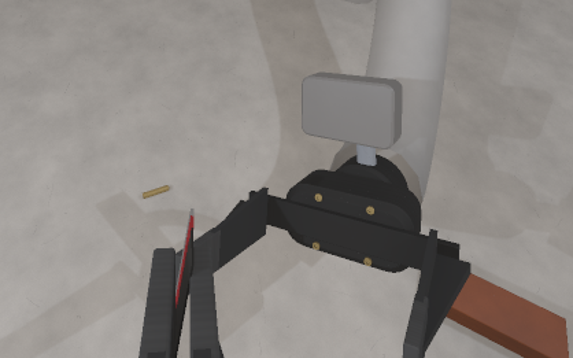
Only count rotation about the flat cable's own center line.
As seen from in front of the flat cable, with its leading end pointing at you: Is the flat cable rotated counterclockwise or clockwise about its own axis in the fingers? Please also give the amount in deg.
10° counterclockwise

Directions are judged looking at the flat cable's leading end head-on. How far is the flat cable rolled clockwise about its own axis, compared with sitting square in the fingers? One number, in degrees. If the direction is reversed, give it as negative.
-10
